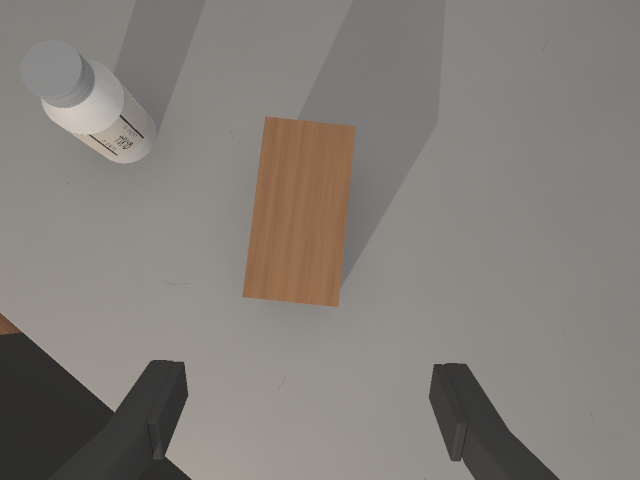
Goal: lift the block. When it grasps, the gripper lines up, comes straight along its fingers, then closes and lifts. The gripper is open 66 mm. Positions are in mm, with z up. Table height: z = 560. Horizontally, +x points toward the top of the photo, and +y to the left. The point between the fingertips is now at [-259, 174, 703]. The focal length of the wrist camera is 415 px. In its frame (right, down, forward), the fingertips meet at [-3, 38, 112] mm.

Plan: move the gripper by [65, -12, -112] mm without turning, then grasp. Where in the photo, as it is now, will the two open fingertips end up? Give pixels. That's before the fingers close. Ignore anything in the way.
[273, 219] and [391, 221]

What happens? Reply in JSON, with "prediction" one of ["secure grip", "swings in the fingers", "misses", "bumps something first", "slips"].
{"prediction": "bumps something first"}

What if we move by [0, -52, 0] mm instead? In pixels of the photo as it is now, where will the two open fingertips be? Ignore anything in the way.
[380, 377] and [619, 379]

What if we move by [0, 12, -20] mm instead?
[165, 366] and [373, 368]

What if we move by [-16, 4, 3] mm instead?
[166, 443] and [422, 444]
